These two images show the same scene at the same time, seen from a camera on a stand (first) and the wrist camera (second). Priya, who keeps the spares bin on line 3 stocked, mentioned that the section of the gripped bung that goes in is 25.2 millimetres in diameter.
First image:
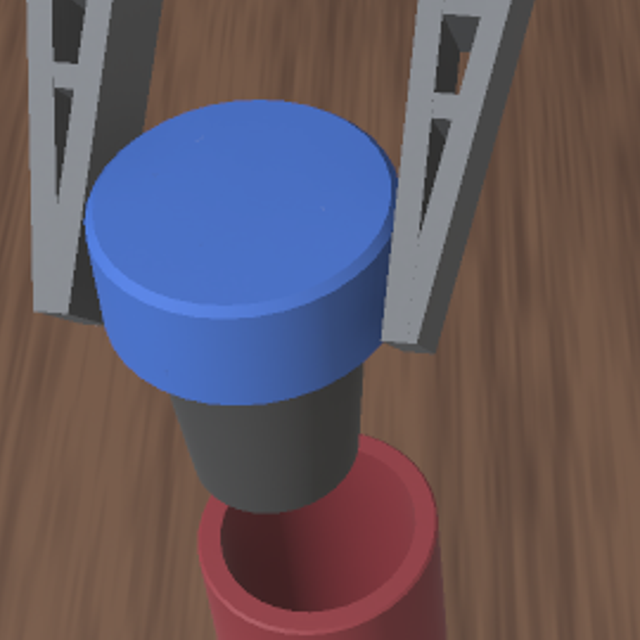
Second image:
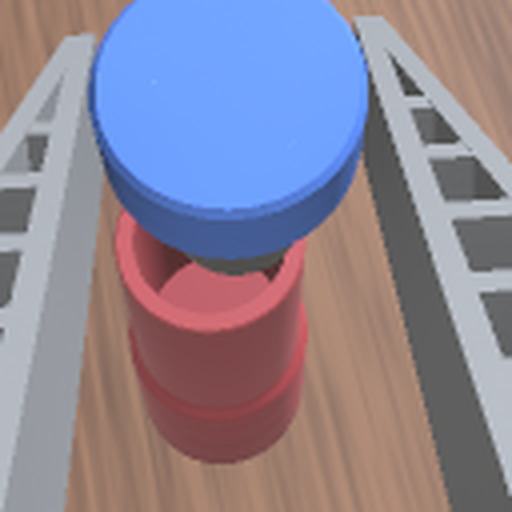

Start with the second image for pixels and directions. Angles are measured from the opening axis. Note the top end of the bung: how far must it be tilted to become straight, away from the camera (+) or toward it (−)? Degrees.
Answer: 2°
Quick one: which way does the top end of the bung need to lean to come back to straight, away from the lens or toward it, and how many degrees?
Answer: Away from the lens, 2°
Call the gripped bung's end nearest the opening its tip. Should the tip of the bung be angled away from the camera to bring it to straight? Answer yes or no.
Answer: no
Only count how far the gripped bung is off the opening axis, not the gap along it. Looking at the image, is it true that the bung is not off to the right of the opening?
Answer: No
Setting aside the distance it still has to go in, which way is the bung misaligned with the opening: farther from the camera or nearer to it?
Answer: Nearer
